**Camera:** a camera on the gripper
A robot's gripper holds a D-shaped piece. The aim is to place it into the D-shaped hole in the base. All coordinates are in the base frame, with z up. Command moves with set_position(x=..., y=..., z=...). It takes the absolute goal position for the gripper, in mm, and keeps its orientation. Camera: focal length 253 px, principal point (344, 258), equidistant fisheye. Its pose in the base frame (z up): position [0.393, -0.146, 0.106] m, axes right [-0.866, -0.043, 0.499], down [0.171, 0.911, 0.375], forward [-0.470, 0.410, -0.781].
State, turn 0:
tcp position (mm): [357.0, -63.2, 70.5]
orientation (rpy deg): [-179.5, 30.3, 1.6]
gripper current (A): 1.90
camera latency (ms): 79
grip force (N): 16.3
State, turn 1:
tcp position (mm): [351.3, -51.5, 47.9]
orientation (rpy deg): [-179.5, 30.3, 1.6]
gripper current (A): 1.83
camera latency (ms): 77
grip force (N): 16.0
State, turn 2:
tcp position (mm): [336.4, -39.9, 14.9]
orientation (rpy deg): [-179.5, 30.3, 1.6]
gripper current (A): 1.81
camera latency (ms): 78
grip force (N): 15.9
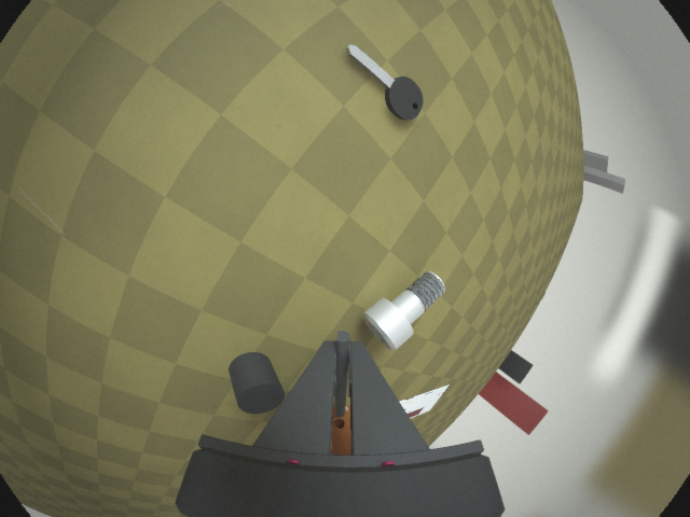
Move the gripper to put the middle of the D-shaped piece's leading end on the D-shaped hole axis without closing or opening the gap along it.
set_position(x=337.8, y=-39.9, z=17.3)

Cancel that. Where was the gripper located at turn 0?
[357.0, -63.2, 70.5]

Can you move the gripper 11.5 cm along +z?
set_position(x=336.4, y=-39.9, z=129.9)
